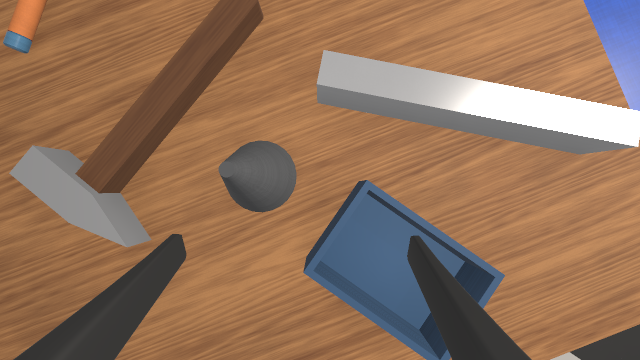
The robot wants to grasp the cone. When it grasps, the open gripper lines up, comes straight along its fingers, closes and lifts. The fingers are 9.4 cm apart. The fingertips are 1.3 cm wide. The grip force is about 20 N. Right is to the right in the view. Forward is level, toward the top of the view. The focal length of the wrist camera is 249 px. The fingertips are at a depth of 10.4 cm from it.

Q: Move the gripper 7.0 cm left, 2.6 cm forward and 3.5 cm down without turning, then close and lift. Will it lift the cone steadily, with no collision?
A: No

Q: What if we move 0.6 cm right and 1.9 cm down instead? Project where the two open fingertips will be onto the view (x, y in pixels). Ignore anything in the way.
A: (217, 236) and (407, 237)
